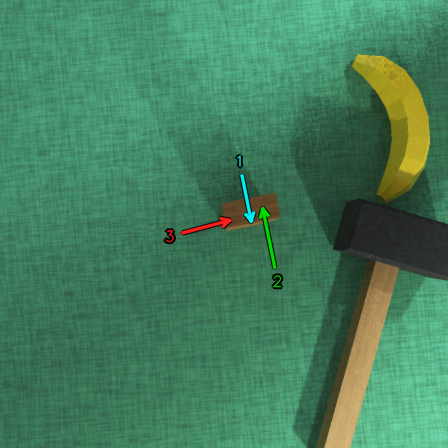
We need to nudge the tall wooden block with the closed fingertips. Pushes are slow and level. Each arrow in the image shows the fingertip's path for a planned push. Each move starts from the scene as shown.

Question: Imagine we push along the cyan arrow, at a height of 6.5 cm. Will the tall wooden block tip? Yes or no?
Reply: Yes

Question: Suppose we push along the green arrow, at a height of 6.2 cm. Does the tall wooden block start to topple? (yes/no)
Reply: yes
